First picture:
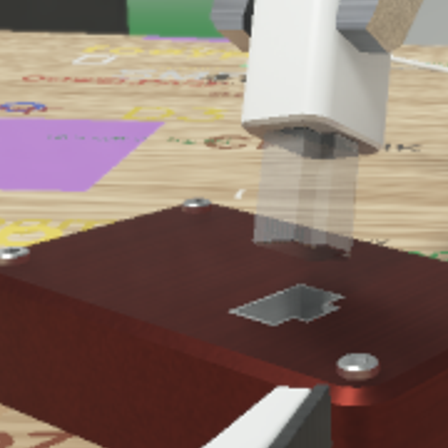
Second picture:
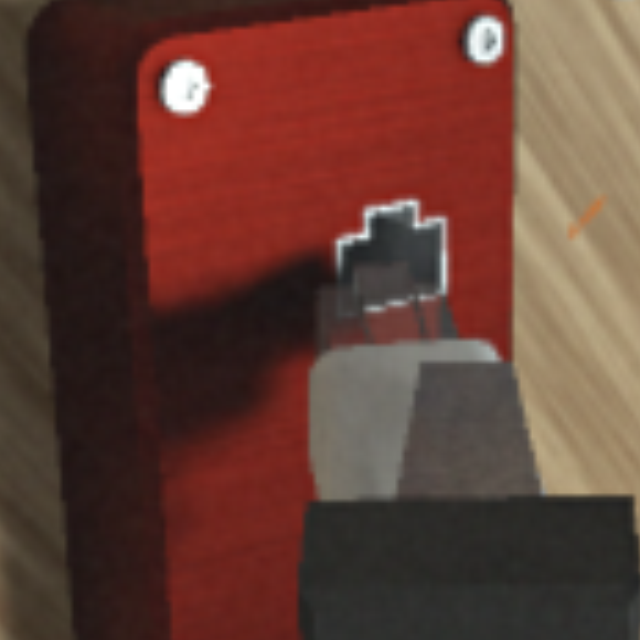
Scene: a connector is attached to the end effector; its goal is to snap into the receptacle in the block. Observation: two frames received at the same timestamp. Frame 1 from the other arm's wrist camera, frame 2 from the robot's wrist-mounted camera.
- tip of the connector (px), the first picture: [302, 252]
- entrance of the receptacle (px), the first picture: [287, 304]
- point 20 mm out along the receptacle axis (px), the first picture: [284, 148]
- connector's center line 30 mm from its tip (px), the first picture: [323, 34]
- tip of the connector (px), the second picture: [377, 313]
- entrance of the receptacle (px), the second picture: [391, 267]
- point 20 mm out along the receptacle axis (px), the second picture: [521, 319]
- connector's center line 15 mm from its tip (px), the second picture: [403, 405]
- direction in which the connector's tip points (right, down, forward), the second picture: [-0.17, -0.61, 0.78]
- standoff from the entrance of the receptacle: 5 mm
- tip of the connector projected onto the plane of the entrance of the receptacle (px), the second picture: [347, 300]
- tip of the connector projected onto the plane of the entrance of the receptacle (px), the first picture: [303, 289]

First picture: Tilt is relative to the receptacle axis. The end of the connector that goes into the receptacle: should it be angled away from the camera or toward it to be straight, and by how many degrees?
Away from the camera, 29°

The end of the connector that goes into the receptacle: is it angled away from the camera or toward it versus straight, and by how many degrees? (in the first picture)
Toward the camera, 29°

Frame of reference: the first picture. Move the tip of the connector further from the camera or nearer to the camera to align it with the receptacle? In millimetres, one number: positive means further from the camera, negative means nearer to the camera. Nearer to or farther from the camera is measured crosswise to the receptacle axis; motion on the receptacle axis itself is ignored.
-5

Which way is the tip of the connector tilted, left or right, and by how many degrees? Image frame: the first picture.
Left, 6 degrees

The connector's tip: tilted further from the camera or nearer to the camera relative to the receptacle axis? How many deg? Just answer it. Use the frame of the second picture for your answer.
further, 16°

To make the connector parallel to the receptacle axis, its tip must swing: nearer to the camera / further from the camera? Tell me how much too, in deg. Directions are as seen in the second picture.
nearer, 16°
